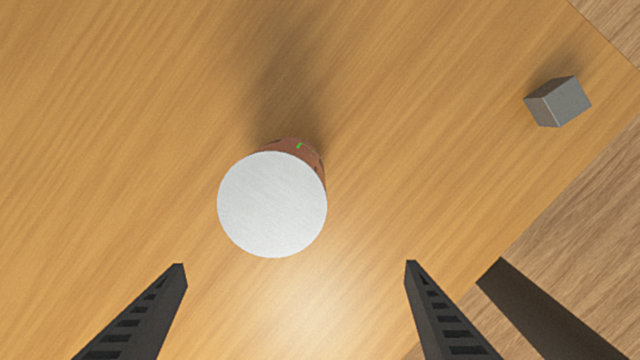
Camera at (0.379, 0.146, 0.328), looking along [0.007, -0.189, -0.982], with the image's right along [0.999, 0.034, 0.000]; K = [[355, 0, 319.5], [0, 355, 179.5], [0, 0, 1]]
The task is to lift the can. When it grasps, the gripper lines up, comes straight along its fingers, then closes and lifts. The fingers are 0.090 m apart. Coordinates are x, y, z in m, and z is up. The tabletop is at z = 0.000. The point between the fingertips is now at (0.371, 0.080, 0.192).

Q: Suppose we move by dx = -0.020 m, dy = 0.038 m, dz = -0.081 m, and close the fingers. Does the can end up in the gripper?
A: No.

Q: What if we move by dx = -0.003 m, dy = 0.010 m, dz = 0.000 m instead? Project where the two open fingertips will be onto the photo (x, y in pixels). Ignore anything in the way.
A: (177, 250) and (399, 247)

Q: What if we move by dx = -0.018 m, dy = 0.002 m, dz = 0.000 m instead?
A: (142, 268) and (362, 265)
